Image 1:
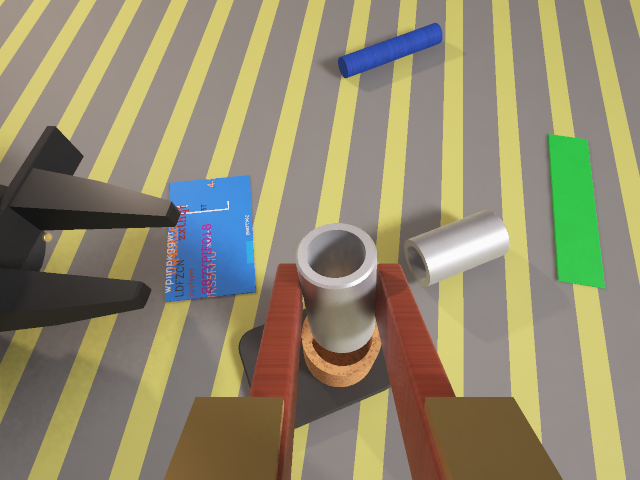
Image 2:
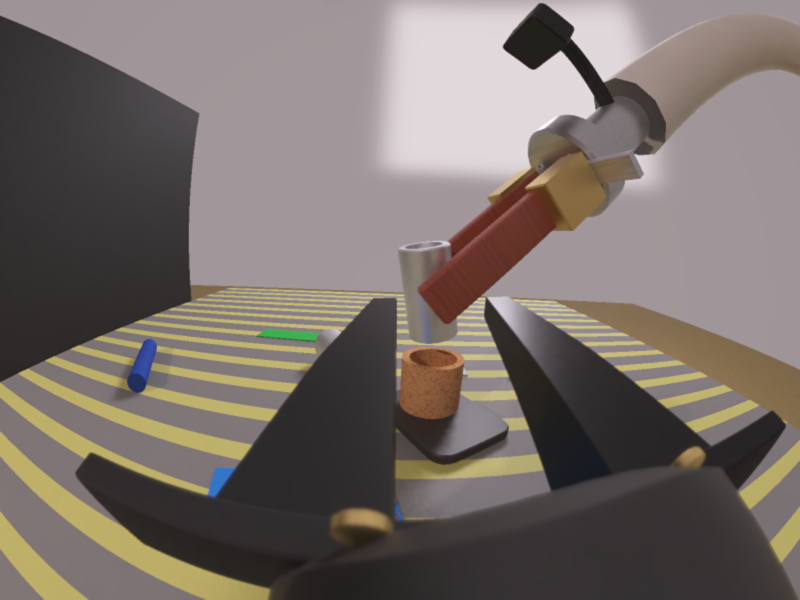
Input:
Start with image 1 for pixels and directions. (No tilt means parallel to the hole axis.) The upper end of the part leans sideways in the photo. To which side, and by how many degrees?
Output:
Left, 7°

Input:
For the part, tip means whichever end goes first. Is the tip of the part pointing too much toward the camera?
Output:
Yes

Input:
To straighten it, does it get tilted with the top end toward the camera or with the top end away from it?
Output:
Top toward

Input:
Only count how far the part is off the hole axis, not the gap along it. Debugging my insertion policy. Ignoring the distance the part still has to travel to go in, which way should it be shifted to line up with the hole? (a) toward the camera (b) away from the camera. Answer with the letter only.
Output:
a
